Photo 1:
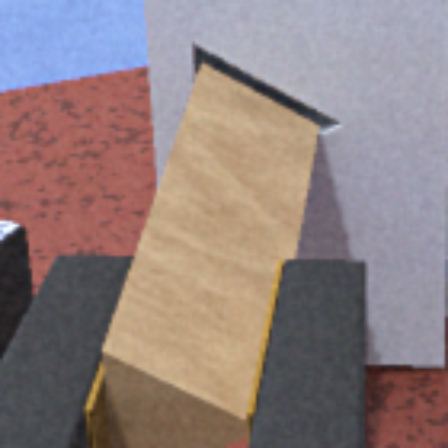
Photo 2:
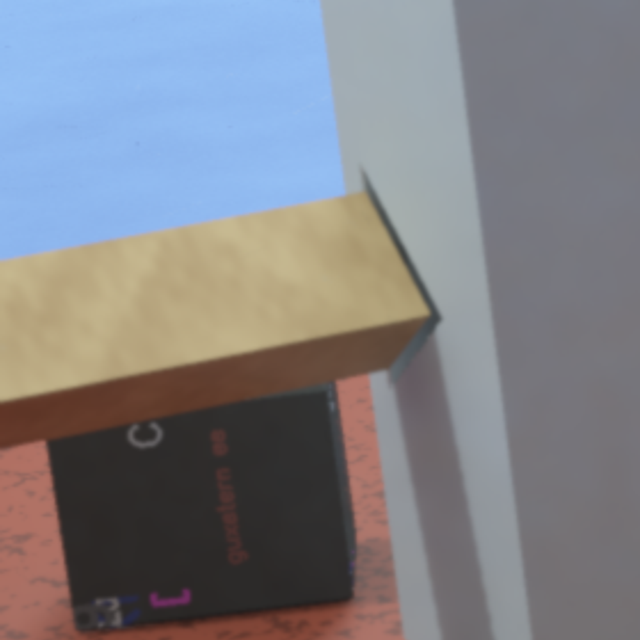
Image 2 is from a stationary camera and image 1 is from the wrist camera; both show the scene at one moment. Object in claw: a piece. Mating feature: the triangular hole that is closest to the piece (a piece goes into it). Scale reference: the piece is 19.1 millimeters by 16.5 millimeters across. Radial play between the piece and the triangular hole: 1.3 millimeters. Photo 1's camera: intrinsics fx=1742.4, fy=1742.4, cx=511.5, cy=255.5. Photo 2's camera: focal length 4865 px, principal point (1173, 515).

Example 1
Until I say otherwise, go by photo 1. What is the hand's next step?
It's lined up and straight, so push it straight in.
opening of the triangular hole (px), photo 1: (245, 122)
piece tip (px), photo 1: (243, 124)
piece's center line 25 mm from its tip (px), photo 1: (221, 204)
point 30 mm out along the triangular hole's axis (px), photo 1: (219, 220)
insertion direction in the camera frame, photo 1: [-0.02, -0.49, 0.87]
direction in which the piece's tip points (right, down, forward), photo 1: [-0.02, -0.49, 0.87]
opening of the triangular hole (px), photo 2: (396, 290)
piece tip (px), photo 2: (394, 292)
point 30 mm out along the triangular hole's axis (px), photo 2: (108, 347)
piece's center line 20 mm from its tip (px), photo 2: (204, 329)
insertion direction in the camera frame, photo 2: [0.88, -0.21, 0.42]
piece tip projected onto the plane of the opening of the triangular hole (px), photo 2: (395, 291)
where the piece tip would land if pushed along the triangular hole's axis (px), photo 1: (243, 123)

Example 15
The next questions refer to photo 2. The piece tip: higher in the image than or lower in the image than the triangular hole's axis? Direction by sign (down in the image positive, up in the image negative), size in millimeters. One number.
0.1
